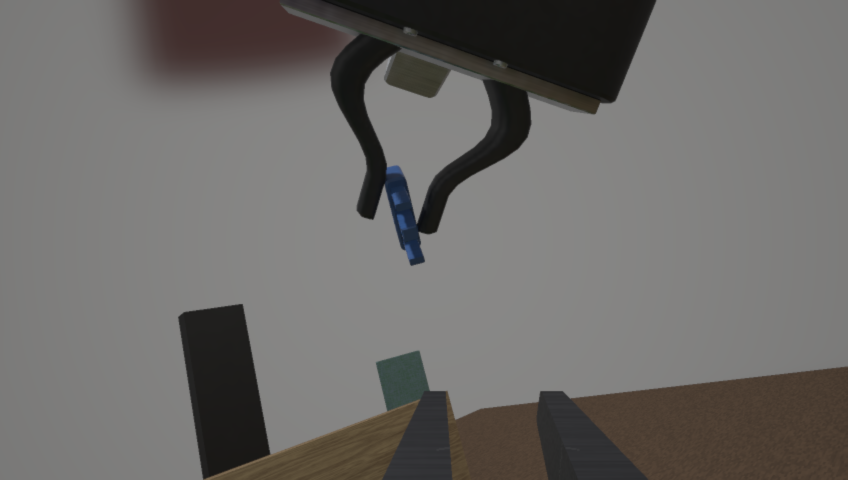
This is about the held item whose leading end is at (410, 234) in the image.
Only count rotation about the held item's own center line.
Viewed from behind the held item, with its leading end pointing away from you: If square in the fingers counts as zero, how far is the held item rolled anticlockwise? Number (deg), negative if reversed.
-30

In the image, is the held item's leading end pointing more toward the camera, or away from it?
Toward
